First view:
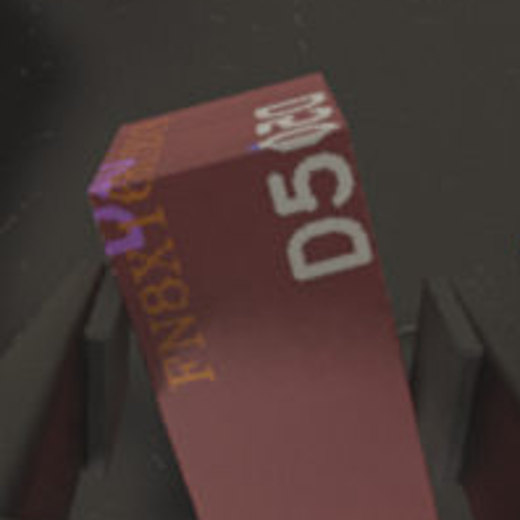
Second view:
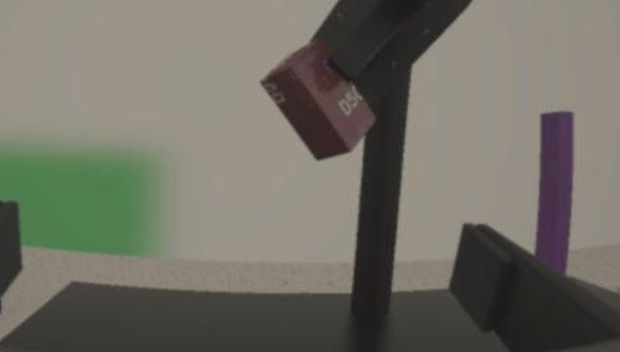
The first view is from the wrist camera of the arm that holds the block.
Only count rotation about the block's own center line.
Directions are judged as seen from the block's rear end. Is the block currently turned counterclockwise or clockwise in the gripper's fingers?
counterclockwise

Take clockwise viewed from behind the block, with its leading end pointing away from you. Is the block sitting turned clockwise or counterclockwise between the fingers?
counterclockwise

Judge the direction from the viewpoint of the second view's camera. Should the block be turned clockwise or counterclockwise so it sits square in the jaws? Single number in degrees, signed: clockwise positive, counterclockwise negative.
-18.7
